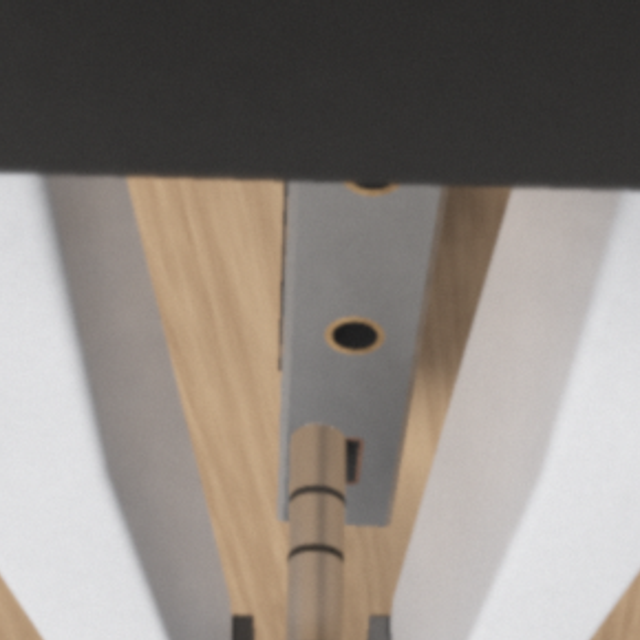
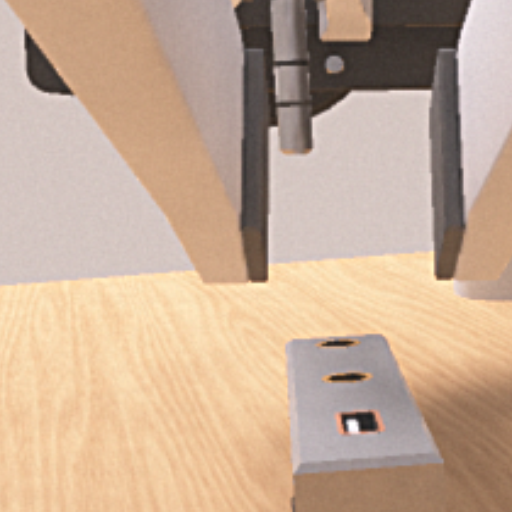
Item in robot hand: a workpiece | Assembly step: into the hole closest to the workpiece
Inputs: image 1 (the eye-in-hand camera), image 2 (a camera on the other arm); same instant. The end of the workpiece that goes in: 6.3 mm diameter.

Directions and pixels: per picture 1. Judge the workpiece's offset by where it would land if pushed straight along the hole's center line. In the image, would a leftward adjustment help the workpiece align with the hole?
No
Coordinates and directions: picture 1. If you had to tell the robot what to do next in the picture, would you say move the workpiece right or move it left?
I'd say move it right.
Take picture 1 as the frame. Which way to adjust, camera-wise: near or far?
Near.
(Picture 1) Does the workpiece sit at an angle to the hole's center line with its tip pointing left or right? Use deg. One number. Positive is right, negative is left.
0
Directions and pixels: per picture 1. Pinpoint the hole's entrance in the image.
x=372, y=171
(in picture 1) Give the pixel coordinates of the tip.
x=318, y=433
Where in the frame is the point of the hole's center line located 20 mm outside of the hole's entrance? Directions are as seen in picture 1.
x=371, y=305
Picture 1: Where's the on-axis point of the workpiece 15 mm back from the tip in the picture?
x=316, y=546
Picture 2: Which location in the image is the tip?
x=296, y=154
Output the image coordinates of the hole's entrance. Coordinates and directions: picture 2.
x=338, y=343
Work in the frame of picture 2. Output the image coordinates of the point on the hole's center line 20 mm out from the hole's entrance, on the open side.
x=332, y=240
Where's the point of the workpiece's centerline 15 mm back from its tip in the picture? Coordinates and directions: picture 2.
x=292, y=74
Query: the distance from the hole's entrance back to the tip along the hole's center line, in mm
36.8
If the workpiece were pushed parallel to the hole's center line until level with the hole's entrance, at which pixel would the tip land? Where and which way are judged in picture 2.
x=307, y=347
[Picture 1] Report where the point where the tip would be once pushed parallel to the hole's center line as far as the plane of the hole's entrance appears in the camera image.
x=323, y=179
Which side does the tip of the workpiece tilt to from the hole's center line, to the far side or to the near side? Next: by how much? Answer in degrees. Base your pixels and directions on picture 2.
1 degree to the near side
